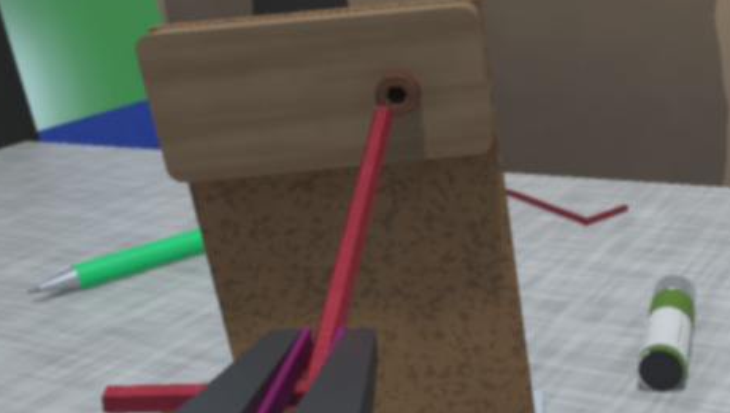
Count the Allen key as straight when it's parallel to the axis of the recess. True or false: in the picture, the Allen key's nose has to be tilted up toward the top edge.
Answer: False
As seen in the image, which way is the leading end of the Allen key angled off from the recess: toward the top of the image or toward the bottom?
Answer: top
